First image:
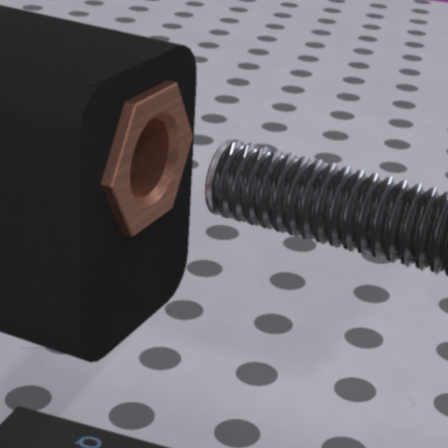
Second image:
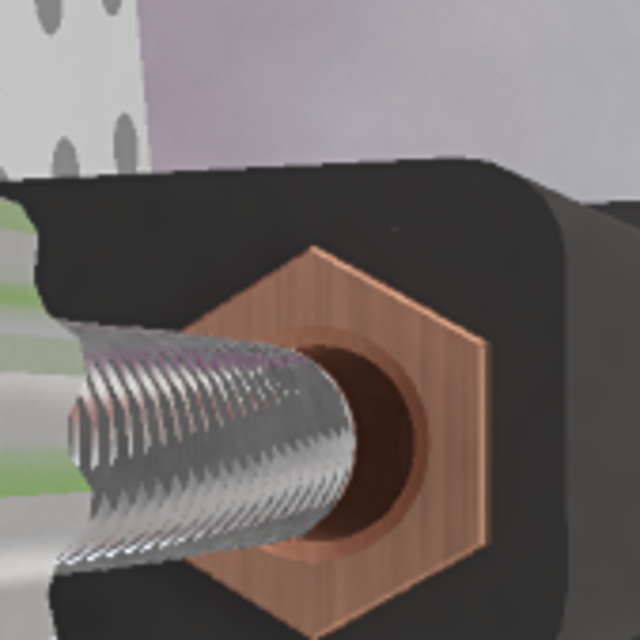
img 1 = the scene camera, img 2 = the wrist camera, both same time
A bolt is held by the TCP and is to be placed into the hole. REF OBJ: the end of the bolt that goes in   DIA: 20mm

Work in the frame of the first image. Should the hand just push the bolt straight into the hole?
Yes. It's lined up and straight, so guide it straight in.
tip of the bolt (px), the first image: (221,176)
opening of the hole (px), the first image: (155,160)
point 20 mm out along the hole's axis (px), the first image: (226,178)
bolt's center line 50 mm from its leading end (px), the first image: (414,225)
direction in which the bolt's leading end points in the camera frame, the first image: [-0.92, -0.25, 0.30]
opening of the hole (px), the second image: (312,443)
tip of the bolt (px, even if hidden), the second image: (260,443)
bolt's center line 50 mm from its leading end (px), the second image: (69,446)
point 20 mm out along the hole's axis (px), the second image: (253,443)
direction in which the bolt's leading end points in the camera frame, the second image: [0.43, -0.01, 0.90]
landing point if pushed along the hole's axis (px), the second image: (314,443)
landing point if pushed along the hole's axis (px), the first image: (155,159)
